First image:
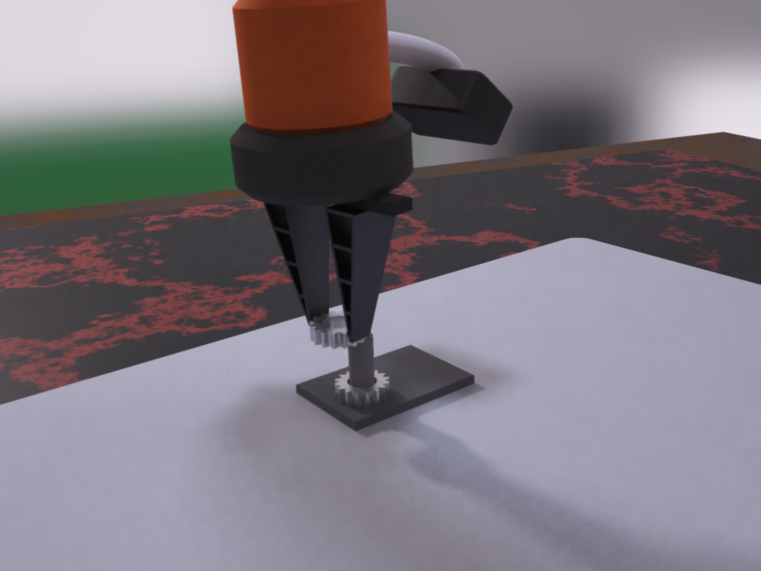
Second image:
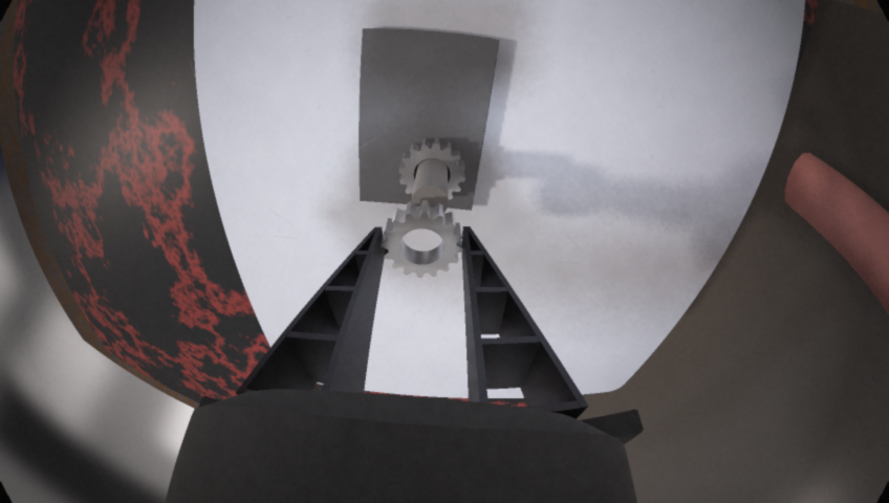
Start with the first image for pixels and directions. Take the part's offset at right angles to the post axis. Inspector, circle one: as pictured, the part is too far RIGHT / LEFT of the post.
Left
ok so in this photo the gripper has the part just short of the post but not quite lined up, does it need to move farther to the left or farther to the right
farther to the right
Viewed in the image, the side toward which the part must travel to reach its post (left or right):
Right
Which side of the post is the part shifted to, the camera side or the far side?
The camera side, 5.7 mm.
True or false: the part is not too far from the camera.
True
